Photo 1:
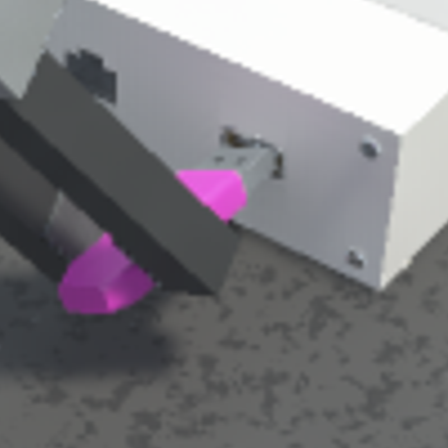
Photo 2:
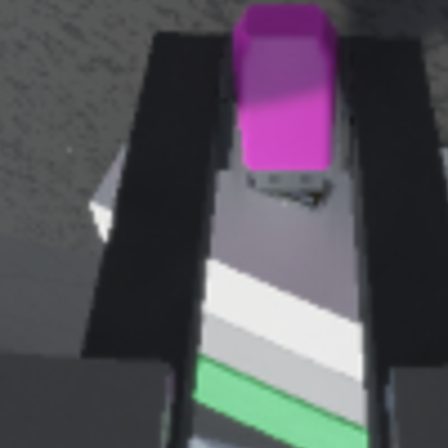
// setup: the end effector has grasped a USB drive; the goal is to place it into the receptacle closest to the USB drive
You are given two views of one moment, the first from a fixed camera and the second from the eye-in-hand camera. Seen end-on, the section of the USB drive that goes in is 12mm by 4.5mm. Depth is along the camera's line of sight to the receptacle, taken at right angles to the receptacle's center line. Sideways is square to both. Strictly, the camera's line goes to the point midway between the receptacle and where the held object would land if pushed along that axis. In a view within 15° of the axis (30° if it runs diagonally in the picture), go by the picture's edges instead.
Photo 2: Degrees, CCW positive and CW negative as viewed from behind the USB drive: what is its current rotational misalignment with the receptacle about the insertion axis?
24°

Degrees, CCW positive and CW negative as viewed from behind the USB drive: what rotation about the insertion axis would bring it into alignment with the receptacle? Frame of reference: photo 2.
-24°

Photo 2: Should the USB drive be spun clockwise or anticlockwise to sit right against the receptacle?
clockwise

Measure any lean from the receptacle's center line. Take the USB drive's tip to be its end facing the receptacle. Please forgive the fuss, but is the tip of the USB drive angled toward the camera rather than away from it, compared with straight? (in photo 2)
No

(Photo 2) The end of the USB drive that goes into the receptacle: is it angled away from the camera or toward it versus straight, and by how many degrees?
Away from the camera, 2°

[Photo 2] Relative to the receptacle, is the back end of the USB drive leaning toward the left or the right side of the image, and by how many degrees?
Toward the left side, 2 degrees

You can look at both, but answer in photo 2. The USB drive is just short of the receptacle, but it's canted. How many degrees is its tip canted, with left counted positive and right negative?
-2°
